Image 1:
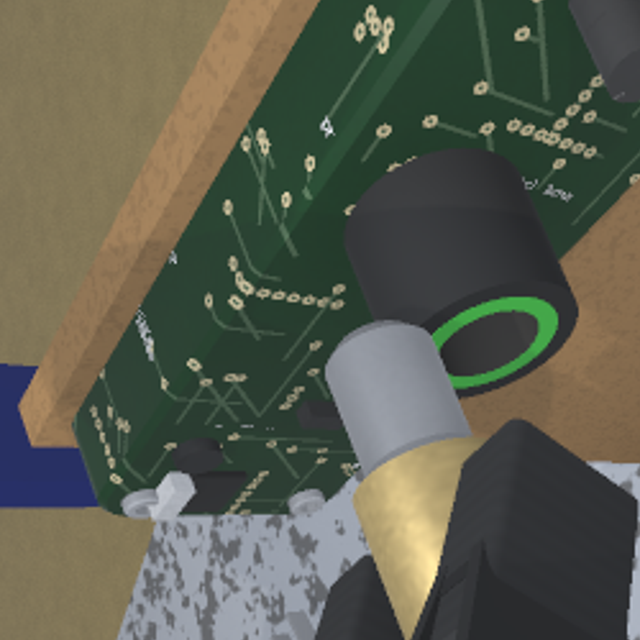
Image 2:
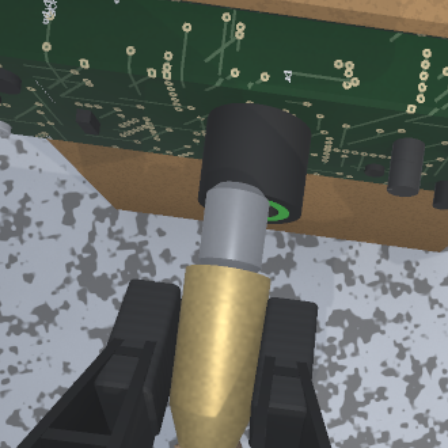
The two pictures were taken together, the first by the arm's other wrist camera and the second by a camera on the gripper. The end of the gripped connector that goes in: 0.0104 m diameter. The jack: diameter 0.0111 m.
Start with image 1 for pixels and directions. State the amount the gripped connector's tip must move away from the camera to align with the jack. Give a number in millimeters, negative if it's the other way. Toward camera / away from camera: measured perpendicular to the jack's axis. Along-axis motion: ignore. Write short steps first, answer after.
Image 1: tip at (374, 344), jack at (488, 344)
Image 2: tip at (239, 189), jack at (249, 208)
Let g be the gap along the axis, d the offset away from image 1's camera, and s the offset to the right in image 1
s ≈ -10.2 mm
In image 1 it looks -3.9 mm out along the axis: 0.88 g + 0.47 d + 0.02 s = -3.9
In image 2 it looks -2.1 mm across the axis (right is positive): -0.61 d + 0.79 s = -2.1
Solving: g = 1.0 mm, d = -9.8 mm
So: 9.8

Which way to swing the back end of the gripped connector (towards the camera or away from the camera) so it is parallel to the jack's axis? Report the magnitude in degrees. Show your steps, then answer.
If it were straight, the gripped connector would be seen about 60° from end-on
It's seen about 60° from end-on
Its back end leans 60 - 60 = 0°
So: 0°
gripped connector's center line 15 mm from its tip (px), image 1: (432, 489)
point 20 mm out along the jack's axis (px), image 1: (562, 519)
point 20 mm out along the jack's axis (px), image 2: (236, 313)
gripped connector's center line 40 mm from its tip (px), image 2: (209, 429)
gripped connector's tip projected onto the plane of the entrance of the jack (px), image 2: (240, 182)
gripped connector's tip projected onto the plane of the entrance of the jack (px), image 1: (369, 334)

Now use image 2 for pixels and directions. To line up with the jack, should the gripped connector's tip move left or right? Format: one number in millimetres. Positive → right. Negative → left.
2.2

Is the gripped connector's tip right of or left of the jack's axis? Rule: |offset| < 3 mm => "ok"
ok
